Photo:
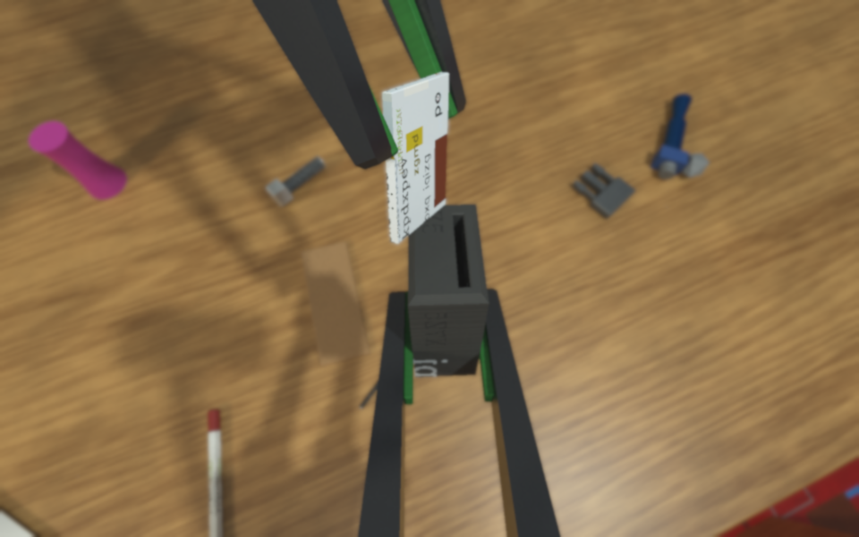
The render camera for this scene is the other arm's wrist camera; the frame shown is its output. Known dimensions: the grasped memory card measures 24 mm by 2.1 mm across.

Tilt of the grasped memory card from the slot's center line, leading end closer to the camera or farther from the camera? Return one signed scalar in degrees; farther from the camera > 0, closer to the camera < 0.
-19.6
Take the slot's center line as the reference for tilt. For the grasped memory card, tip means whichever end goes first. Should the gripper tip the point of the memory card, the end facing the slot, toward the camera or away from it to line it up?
Away from it
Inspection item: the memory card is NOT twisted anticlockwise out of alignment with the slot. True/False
True
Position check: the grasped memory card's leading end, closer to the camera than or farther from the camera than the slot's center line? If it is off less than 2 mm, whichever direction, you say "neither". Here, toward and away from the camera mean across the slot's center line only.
neither
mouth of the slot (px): (461, 247)
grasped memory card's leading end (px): (420, 221)
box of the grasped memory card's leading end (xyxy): [390, 202, 445, 244]
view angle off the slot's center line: 39.9°
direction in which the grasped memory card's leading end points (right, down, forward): [0.00, 0.83, 0.56]
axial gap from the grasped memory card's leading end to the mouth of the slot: 1.0 cm
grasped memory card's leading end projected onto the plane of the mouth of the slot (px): (421, 248)
